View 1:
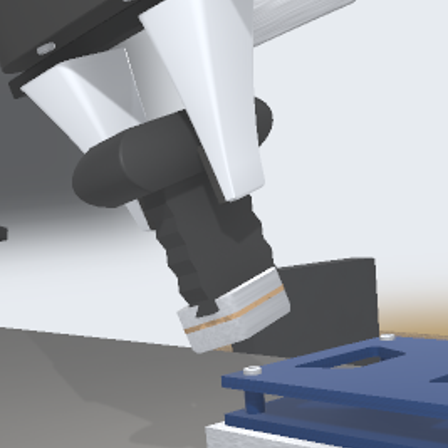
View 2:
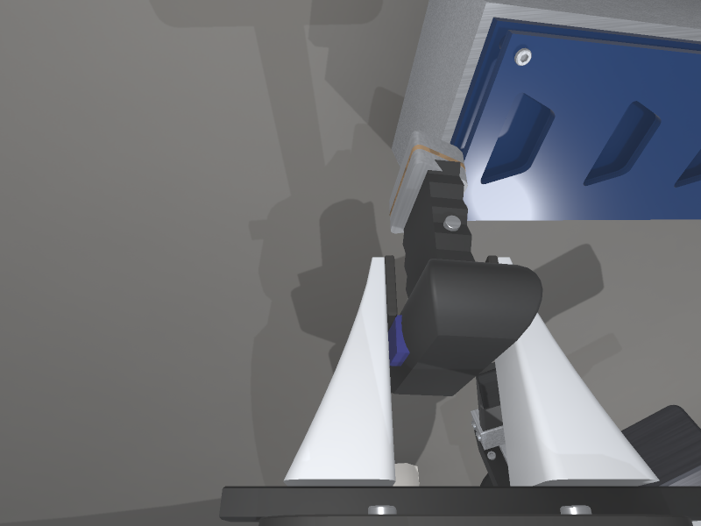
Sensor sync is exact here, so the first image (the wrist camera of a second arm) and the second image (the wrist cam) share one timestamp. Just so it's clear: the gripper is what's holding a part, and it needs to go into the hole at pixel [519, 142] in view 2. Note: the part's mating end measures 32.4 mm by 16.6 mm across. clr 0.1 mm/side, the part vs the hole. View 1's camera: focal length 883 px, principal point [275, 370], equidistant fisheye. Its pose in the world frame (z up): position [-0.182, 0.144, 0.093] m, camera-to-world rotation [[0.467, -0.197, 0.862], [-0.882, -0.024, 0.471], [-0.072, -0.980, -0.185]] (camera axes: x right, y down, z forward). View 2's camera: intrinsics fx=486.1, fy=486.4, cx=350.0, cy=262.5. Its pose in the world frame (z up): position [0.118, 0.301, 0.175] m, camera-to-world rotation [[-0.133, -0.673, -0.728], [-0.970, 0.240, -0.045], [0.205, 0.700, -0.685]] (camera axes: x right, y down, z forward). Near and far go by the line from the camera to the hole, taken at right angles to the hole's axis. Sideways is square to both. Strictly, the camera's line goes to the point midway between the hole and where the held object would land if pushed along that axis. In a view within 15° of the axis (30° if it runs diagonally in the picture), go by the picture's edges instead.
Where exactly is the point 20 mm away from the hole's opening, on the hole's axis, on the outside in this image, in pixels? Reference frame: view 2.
[550, 178]
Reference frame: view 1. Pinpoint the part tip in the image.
[250, 327]
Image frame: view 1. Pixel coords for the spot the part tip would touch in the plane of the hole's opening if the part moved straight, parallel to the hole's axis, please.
[252, 353]
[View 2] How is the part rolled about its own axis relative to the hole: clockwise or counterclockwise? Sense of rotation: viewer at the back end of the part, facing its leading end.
Counterclockwise
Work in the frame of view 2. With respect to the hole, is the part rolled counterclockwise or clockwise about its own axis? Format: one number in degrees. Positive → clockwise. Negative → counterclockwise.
-3
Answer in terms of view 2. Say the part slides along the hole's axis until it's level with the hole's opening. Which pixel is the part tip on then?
[418, 156]
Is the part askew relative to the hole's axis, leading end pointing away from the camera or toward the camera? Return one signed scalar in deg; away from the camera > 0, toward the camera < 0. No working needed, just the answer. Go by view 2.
-4
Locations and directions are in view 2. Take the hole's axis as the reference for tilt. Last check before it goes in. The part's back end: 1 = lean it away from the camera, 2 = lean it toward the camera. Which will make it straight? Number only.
2
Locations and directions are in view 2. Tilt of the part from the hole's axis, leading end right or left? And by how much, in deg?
18° right
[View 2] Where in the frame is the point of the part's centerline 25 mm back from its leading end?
[433, 239]
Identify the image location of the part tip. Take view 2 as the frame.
[425, 170]
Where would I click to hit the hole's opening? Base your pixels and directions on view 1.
[358, 358]
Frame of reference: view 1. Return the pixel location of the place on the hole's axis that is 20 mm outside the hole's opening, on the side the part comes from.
[354, 280]
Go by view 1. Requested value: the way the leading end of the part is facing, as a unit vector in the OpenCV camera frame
[0.37, 0.90, 0.25]
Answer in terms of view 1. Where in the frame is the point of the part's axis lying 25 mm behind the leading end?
[216, 244]
